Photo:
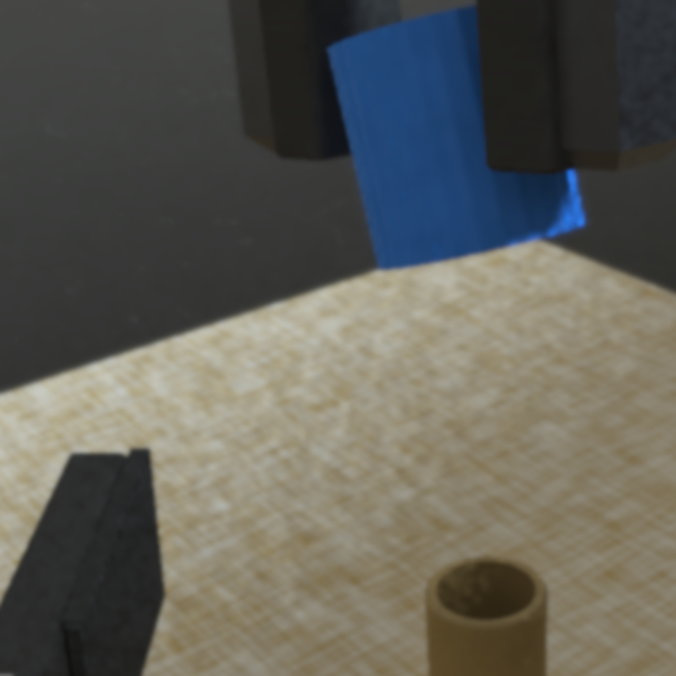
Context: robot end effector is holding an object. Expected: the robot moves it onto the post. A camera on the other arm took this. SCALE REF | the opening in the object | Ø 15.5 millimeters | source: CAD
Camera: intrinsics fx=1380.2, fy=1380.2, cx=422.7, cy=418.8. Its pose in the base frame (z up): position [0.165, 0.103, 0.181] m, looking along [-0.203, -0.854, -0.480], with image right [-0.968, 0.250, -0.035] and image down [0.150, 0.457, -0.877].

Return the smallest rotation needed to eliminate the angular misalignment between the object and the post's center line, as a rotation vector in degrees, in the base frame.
[-20, -6, 0]
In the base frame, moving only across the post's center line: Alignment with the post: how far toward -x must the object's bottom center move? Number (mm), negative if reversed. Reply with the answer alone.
0.3
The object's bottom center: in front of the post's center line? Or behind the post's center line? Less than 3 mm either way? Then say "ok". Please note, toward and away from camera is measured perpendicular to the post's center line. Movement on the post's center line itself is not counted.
ok
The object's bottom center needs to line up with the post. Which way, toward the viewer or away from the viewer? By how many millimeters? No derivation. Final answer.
1.6 mm away
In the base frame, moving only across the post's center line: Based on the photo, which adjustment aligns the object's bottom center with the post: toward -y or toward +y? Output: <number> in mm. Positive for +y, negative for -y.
-1.5
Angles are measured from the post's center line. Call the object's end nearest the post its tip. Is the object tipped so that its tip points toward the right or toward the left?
Its tip points toward the right.
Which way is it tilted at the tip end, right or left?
right
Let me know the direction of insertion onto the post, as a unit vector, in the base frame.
[0.00, 0.00, -1.00]
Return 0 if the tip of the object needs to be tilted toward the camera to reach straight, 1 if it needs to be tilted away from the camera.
1
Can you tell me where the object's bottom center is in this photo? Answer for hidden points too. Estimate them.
(481, 245)
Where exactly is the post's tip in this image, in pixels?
(485, 589)
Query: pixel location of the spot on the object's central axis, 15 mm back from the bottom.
(447, 90)
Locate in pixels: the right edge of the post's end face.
(547, 588)
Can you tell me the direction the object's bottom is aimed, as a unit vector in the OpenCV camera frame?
[0.22, 0.96, 0.18]
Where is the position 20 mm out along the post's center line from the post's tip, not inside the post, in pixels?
(483, 434)
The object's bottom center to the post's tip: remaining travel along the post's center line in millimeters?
41.8 mm
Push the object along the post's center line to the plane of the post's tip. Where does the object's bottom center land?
(487, 597)
